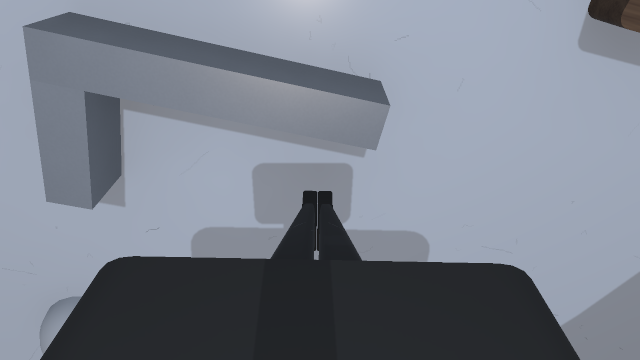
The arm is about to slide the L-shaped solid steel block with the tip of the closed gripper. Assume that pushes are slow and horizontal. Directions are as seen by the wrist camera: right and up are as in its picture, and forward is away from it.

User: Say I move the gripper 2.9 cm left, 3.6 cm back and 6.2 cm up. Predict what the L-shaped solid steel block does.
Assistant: It slides, and turns counterclockwise by about 40° (seen from above).
